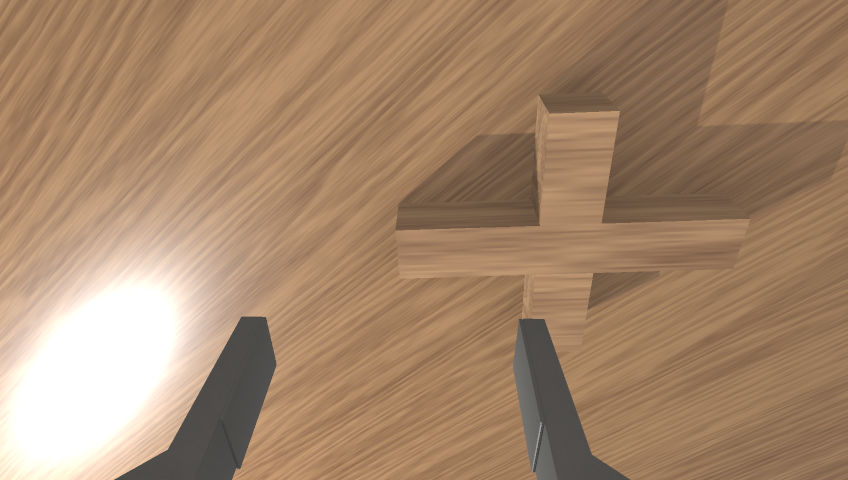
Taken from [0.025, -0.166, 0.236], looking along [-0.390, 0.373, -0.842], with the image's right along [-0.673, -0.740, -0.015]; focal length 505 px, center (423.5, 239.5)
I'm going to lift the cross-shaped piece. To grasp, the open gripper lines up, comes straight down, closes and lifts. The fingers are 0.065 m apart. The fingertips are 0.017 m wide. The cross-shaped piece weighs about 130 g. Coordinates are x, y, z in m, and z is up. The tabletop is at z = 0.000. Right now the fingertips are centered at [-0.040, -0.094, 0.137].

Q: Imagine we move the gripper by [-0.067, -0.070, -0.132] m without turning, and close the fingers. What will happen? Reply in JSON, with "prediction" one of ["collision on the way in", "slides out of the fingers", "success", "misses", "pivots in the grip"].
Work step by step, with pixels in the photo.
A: Open fingertips: [543, 155] and [677, 156]
Their height above the table: 0.005 m
Way in: a finger hits the cross-shaped piece at [549, 192].
Answer: {"prediction": "collision on the way in"}
